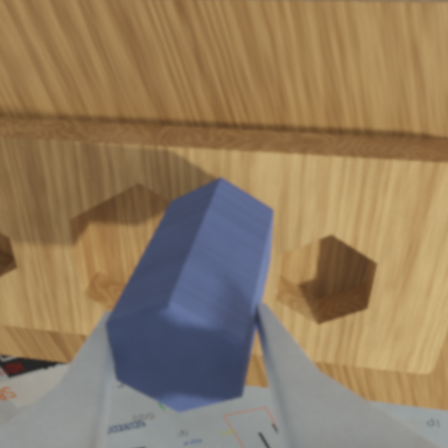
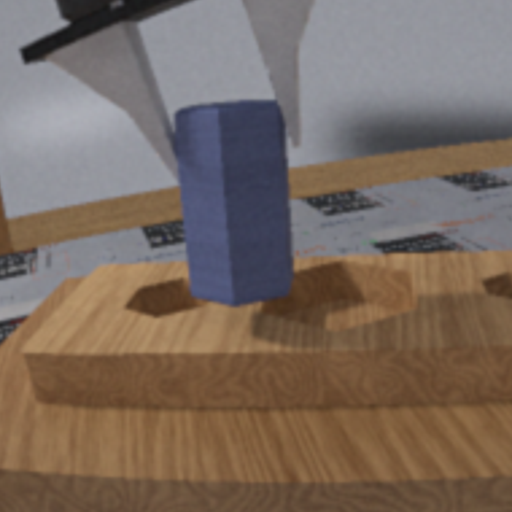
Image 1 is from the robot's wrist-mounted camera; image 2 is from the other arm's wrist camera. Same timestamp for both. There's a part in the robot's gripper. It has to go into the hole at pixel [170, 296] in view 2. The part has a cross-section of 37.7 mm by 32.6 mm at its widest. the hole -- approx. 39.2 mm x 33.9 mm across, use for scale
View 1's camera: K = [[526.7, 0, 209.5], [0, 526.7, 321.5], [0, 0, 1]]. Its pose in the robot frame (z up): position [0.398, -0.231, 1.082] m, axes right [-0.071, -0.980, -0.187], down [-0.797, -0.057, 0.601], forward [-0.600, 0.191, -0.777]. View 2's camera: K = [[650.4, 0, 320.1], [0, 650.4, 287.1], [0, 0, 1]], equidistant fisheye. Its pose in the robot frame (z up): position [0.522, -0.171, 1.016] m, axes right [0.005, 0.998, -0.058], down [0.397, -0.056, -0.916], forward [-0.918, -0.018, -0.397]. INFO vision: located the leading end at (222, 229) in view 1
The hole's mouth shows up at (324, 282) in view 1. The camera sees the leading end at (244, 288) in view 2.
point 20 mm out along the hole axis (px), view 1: (323, 314)
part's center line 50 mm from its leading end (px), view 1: (186, 330)
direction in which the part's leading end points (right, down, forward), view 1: [0.20, -0.64, 0.74]
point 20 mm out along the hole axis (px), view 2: (163, 248)
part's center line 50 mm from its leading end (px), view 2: (232, 142)
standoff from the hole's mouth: 13.2 mm
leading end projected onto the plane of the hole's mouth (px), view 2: (248, 322)
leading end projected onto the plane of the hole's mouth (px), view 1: (228, 211)

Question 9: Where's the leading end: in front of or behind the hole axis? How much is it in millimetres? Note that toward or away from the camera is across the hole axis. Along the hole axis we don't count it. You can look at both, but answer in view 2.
in front, 33.7 mm

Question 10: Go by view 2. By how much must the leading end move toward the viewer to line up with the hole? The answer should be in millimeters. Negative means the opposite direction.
-33.7

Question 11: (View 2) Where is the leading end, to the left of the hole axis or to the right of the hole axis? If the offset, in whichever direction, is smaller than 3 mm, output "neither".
right

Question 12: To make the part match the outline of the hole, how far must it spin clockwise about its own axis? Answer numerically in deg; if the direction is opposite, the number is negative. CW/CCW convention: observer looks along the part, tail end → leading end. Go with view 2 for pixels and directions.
0

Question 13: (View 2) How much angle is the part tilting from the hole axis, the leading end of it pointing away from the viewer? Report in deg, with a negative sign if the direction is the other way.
-3
